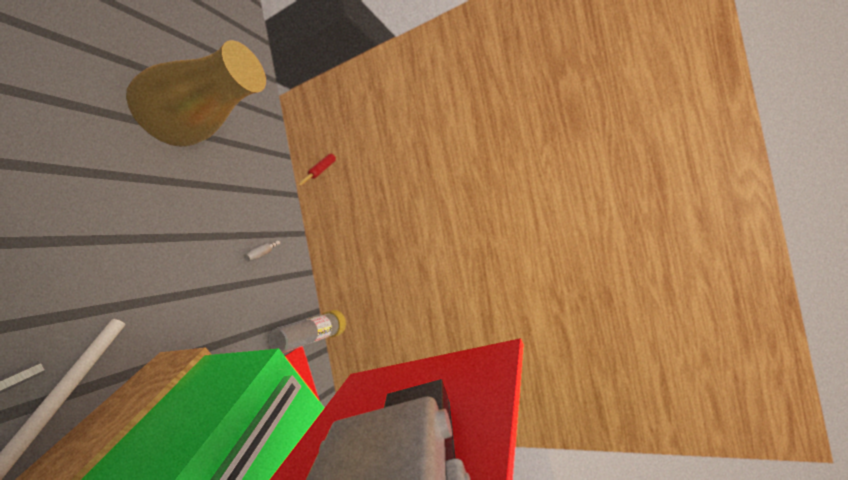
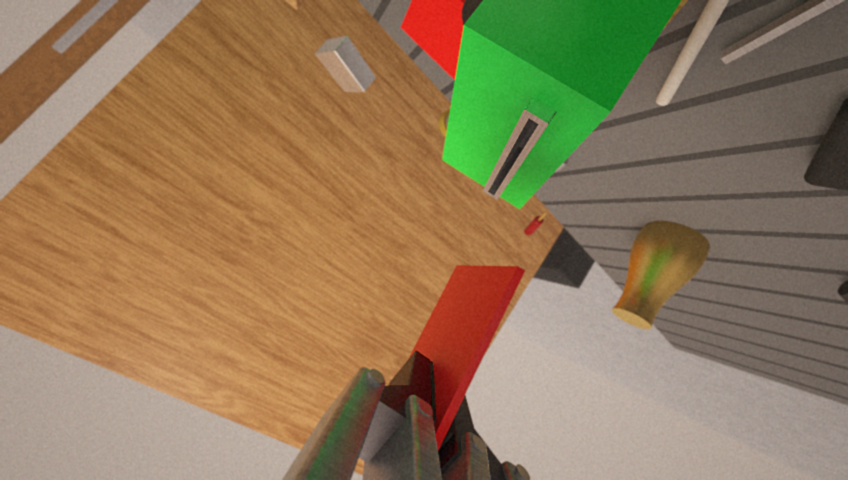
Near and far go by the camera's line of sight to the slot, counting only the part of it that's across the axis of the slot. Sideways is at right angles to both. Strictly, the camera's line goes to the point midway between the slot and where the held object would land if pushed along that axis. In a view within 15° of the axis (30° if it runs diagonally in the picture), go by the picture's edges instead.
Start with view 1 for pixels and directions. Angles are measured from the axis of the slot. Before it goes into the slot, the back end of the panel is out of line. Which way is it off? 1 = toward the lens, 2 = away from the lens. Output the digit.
1
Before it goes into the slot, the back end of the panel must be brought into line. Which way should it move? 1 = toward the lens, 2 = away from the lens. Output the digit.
2
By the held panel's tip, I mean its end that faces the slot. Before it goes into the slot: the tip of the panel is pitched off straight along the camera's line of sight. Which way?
Away from the lens
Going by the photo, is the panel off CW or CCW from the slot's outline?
It's off 13° CW.
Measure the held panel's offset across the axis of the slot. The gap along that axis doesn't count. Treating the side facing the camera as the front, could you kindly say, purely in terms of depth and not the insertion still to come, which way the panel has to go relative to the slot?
Toward the back
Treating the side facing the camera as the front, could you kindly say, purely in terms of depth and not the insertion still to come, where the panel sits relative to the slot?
In front of it
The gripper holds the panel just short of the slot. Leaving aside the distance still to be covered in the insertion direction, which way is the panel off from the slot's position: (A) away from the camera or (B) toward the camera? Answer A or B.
B
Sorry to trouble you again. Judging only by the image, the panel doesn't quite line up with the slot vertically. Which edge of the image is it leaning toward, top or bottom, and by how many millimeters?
Top, 6 mm
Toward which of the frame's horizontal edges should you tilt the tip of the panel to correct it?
Toward the top edge
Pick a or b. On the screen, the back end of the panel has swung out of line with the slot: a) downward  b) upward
b
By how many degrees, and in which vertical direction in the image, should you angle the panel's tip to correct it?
6° up
